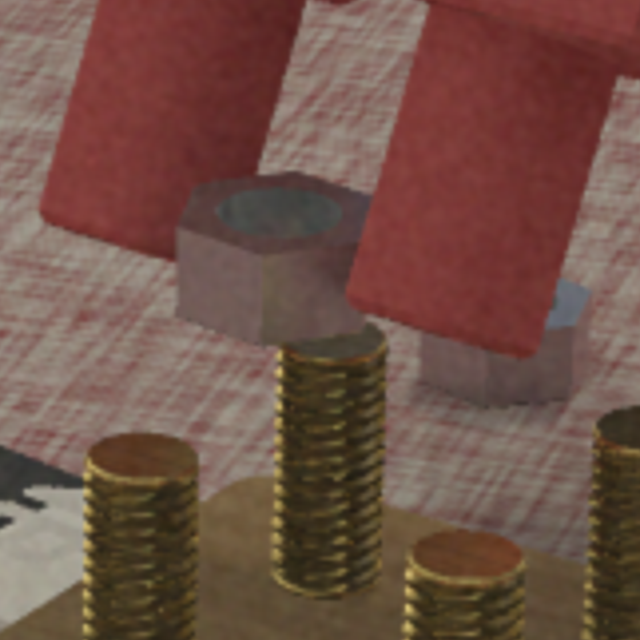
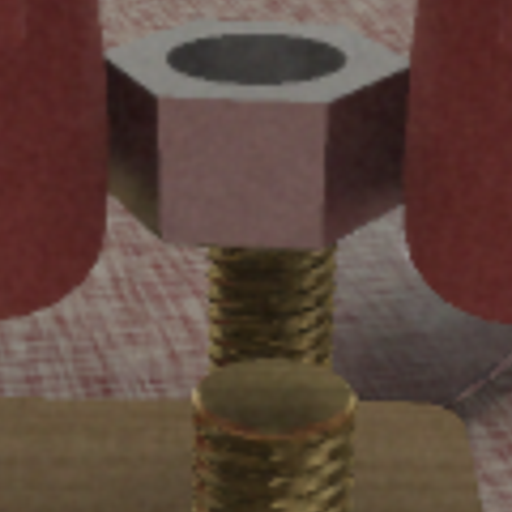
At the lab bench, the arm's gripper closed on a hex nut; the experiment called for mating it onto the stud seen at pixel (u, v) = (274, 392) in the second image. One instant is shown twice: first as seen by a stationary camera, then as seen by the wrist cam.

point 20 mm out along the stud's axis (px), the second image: (281, 37)
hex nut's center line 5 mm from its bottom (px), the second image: (255, 118)
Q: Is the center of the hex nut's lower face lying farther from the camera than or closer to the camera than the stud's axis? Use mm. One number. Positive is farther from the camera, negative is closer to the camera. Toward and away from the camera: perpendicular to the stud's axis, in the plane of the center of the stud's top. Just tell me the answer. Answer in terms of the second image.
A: 11
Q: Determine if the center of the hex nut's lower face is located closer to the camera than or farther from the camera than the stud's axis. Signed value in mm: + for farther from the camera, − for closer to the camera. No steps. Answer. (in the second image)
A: 11
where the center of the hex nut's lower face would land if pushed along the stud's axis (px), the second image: (253, 314)
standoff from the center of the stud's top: 7 mm
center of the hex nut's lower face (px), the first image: (277, 304)
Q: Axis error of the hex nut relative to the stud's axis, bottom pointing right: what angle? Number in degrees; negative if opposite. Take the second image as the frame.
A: 0
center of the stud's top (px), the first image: (332, 336)
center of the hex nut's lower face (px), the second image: (254, 201)
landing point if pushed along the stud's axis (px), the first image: (275, 383)
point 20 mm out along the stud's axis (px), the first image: (338, 123)
